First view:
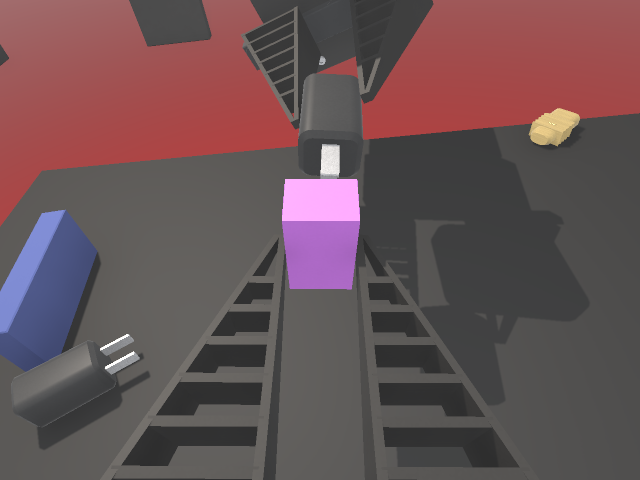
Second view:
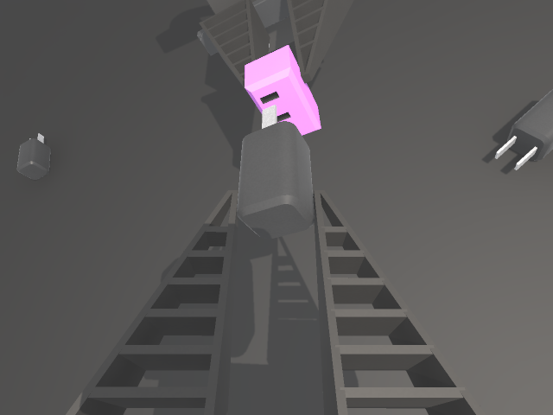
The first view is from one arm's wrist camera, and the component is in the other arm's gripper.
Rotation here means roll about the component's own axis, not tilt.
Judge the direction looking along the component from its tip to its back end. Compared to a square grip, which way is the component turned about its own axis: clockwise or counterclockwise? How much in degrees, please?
27° clockwise

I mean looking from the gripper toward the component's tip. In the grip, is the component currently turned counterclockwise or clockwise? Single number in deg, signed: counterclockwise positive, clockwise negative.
27

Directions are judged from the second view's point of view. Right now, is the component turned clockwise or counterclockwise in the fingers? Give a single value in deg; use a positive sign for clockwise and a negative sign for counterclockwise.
-27
